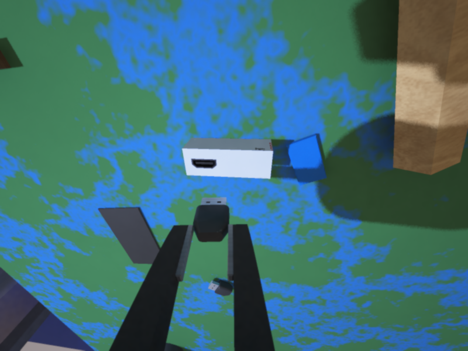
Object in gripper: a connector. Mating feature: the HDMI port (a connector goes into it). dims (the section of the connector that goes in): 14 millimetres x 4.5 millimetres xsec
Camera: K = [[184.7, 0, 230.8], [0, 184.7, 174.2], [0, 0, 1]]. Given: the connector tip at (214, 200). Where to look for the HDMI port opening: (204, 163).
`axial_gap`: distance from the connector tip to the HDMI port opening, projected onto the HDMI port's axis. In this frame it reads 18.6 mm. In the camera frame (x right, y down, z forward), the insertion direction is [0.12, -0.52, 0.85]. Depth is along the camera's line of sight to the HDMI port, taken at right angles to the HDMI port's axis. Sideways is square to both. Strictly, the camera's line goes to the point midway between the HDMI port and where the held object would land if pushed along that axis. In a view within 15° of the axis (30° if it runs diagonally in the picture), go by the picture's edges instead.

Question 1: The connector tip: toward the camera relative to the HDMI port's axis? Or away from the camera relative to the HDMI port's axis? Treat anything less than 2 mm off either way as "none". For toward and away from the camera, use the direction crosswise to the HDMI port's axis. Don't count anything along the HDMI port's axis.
away
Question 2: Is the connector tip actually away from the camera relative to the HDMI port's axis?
yes
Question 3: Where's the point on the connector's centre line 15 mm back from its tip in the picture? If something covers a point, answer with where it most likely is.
(212, 219)
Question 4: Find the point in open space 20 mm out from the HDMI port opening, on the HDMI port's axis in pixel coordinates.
(195, 181)
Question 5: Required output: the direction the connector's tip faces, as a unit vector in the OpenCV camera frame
[0.00, -0.52, 0.85]
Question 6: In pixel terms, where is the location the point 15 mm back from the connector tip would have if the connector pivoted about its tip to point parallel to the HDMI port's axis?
(208, 219)
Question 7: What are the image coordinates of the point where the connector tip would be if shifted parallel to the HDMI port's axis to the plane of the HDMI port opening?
(219, 182)
